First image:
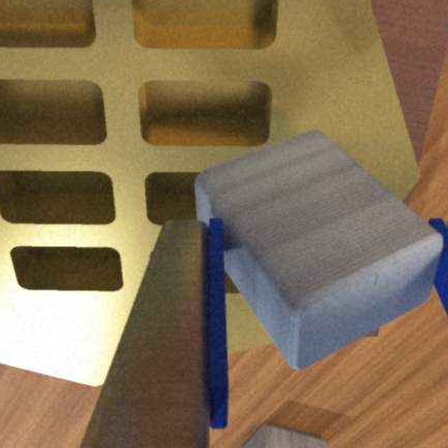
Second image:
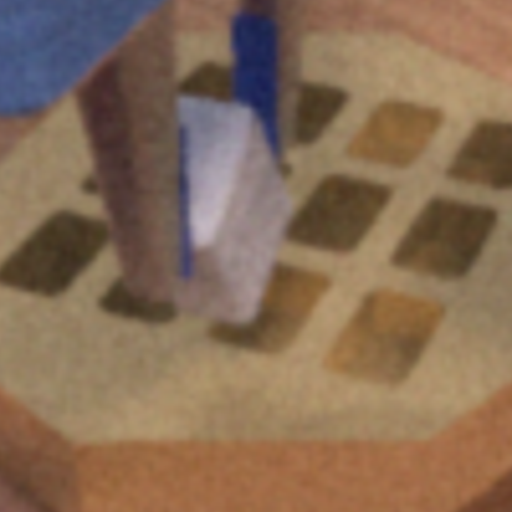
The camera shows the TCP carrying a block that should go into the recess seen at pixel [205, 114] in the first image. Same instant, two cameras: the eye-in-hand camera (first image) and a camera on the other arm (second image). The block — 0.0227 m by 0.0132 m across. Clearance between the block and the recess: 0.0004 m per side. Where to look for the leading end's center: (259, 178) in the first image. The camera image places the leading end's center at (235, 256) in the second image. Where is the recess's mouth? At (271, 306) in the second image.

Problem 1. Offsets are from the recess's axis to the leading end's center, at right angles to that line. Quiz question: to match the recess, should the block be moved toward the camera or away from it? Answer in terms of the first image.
Toward it
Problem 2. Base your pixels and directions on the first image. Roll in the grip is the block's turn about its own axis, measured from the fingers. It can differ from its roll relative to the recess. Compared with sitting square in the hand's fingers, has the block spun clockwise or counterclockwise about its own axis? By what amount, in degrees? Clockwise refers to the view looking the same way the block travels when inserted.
counterclockwise, 3°
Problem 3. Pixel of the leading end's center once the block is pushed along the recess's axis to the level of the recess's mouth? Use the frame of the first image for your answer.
(253, 122)
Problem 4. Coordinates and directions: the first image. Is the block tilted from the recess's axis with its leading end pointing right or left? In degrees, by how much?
left, 28°
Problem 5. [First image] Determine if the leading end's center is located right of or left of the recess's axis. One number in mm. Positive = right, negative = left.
8.7
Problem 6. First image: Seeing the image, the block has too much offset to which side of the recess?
The right
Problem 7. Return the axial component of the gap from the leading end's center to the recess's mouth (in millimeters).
15.5 mm
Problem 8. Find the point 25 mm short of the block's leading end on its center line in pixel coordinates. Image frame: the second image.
(192, 172)
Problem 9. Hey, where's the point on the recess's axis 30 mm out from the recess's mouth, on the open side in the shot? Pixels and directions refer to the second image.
(265, 149)
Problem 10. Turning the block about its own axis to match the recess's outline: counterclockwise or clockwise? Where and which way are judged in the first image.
clockwise
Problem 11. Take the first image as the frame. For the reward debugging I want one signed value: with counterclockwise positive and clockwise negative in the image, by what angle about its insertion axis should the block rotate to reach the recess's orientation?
-3°
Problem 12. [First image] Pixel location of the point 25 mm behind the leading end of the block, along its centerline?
(365, 297)
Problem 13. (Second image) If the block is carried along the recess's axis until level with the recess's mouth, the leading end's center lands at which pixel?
(240, 334)
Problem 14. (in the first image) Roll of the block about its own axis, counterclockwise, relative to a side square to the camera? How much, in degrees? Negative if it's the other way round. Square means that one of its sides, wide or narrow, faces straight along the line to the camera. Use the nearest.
-31
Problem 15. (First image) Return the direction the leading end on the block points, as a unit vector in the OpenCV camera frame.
[-0.45, -0.45, 0.77]
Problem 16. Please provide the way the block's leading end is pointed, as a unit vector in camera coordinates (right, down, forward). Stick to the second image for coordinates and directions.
[0.16, 0.37, 0.91]
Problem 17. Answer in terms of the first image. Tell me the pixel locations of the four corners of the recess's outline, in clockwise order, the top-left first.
(137, 80), (273, 81), (268, 146), (141, 145)
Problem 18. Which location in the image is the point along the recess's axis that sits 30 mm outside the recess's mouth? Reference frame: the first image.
(201, 240)
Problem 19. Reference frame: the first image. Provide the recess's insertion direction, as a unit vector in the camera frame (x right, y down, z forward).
[0.02, -0.50, 0.86]
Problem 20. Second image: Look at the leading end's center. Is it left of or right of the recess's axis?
left
